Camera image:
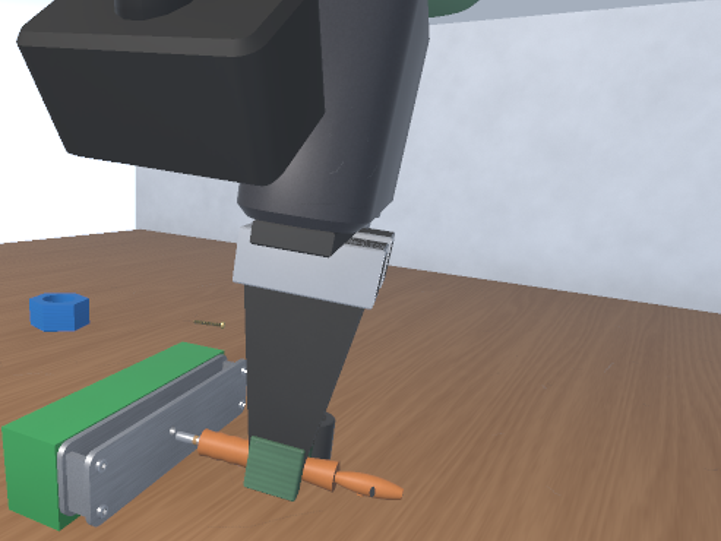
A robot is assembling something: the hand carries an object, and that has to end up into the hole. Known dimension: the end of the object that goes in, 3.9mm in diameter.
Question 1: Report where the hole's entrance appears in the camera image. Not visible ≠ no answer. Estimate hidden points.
[172, 430]
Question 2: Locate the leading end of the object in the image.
[177, 435]
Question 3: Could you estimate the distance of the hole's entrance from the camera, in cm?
23.8 cm
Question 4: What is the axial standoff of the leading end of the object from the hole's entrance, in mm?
2.7
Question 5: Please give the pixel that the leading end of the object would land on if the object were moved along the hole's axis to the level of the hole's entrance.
[172, 433]
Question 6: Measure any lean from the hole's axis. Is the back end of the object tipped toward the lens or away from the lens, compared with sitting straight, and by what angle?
Away from the lens, 3°
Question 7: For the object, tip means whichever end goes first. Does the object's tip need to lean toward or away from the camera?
It needs to lean away from the camera.
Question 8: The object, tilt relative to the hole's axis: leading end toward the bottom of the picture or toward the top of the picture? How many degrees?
2 deg down
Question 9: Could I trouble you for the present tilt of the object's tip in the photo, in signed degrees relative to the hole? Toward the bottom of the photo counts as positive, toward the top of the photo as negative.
+2°
